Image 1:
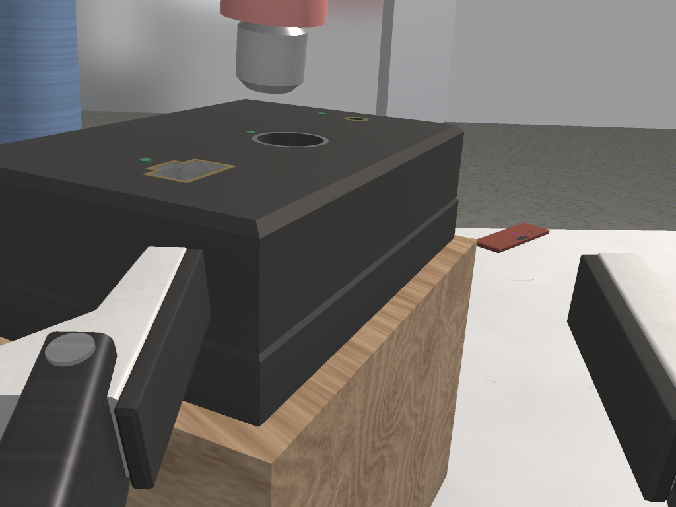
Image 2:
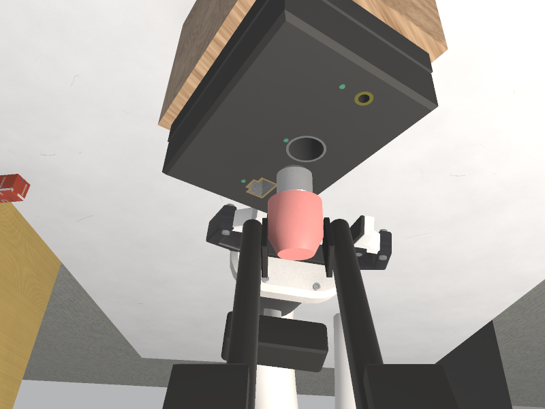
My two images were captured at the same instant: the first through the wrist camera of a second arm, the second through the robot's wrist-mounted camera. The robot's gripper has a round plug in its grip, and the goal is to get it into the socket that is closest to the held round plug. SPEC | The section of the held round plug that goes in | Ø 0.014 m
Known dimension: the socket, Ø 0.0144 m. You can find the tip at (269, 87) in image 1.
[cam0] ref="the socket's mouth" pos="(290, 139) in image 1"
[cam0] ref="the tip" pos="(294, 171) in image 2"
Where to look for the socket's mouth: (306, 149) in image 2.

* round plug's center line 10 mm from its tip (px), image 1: (272, 37)
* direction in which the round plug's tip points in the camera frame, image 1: [-0.11, 0.88, 0.46]
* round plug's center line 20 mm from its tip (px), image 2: (295, 216)
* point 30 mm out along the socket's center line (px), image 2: (305, 211)
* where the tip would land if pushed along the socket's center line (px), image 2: (294, 150)
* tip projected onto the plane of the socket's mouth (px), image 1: (268, 139)
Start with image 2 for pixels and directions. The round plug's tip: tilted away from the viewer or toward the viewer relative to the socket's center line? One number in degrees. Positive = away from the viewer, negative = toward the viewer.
-8
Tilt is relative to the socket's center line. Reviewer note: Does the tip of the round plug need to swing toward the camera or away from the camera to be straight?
The tip needs to swing 8° away from the camera.
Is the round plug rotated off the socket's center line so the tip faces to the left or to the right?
left
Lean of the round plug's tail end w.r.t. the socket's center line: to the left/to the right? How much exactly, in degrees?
right, 2°
